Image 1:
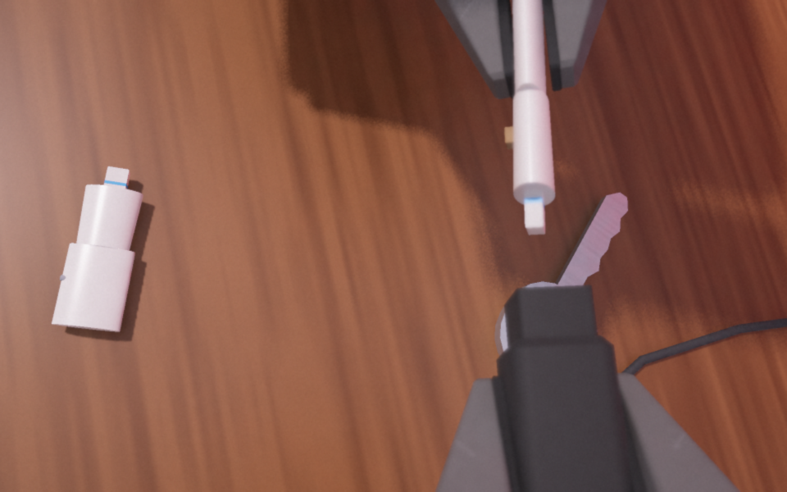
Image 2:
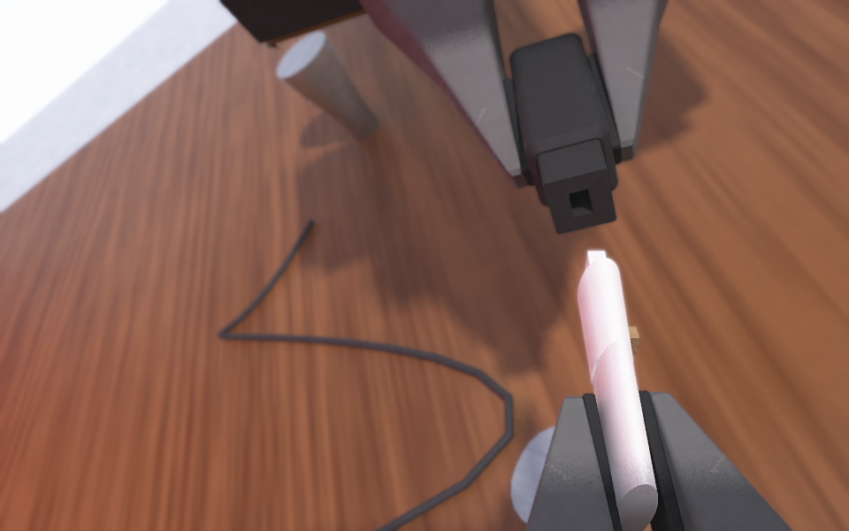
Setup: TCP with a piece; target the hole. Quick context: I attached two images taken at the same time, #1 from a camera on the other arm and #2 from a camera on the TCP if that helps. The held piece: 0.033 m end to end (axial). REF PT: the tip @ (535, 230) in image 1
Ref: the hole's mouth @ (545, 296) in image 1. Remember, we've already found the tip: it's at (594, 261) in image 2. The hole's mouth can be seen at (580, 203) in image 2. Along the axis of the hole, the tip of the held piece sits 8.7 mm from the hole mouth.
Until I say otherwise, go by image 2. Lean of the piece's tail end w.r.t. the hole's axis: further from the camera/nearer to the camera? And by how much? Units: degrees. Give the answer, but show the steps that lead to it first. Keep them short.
If it were straight, the piece would be seen about 52° from end-on
It's seen about 48° from end-on
Its tail end leans 52 - 48 = 4° nearer to the camera, so its tip points further from the camera
Final answer: nearer, 4°

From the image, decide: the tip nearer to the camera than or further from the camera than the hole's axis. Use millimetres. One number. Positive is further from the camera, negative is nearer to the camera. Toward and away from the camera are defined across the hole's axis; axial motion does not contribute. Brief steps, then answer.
Image 2: tip at (594, 261), hole at (580, 203)
Image 1: tip at (535, 230), hole at (545, 296)
Let g be the gap along the axis, d the offset away from image 2's camera, and s the offset to the right in image 2
s ≈ 0.0 mm
In image 2 it looks 7.6 mm out along the axis: 0.73 g + 0.68 d = 7.6
In image 1 it looks 8.2 mm out along the axis: 0.98 g - 0.19 d + 0.04 s = 8.2
Solving: g = 8.7 mm, d = 1.8 mm
Final answer: 1.8

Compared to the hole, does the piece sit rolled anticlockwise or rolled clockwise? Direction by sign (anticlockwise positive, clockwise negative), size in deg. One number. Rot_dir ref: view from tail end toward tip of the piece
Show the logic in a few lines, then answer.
Across its tip, its midline runs from (585, 261) to (602, 261)
Matched to the hole, that would run from (585, 263) to (602, 259)
So it's rolled about 15° clockwise
Final answer: -15
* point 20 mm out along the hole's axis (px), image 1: (529, 141)
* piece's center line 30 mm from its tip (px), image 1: (528, 13)
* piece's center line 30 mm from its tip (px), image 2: (629, 483)
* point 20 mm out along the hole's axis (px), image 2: (609, 327)
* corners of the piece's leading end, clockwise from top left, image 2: (587, 250), (604, 250), (600, 272), (584, 272)
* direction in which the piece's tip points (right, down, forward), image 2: [0.04, -0.74, 0.68]
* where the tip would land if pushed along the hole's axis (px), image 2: (582, 212)
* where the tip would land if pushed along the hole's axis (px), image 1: (542, 299)

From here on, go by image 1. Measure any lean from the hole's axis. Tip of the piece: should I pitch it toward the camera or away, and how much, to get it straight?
Toward, 3°

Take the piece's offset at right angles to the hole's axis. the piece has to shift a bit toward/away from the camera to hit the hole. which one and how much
toward, 1.8 mm

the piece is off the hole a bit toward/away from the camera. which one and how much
away, 1.8 mm
